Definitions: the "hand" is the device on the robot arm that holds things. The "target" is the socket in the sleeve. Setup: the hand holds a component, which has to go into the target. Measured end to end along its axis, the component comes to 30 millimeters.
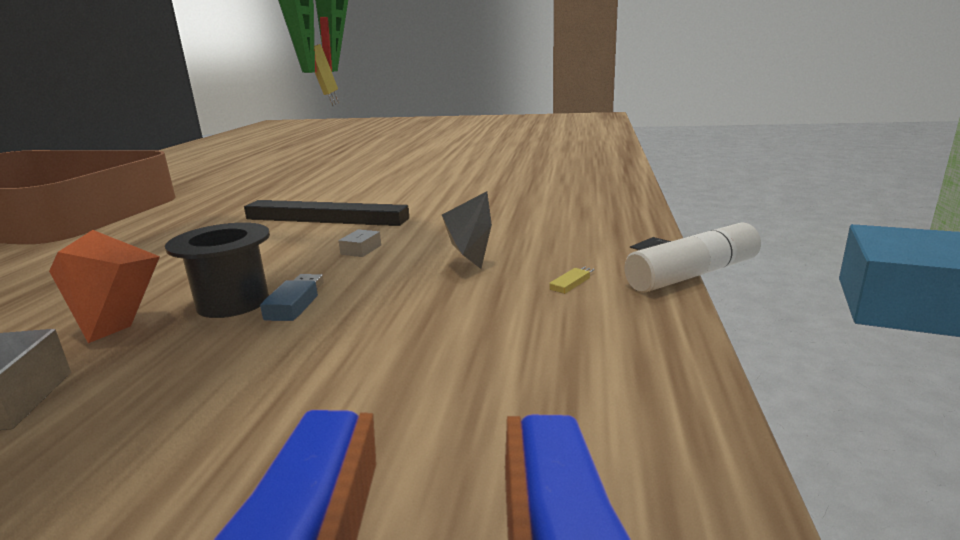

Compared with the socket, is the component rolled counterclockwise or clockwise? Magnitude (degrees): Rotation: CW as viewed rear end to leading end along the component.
Can't tell exactly from this view: probably between 29.0° clockwise and 10.0° counterclockwise. I'd look again from closer, or from another side.
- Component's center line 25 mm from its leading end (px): (316, 56)

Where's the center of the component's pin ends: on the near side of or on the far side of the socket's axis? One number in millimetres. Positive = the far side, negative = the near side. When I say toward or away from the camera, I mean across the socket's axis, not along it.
-2.5

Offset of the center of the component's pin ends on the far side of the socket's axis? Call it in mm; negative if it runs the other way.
-2.5
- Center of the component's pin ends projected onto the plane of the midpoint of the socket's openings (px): (354, 237)
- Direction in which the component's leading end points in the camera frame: [0.28, 0.84, 0.46]
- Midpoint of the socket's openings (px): (359, 235)
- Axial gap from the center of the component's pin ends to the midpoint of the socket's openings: 73.6 mm
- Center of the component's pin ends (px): (336, 104)
